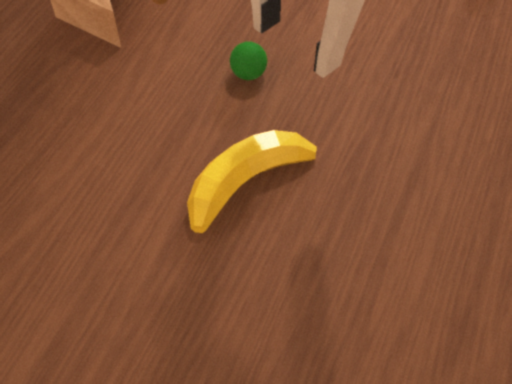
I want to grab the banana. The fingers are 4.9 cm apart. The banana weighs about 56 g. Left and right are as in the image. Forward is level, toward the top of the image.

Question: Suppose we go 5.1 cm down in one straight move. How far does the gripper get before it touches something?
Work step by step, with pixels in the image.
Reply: Path of the gripper's tip: [296, 45] to [292, 97]
Height above the table: 9.6 cm to 4.5 cm
Nothing is in the way.
Answer: All the way
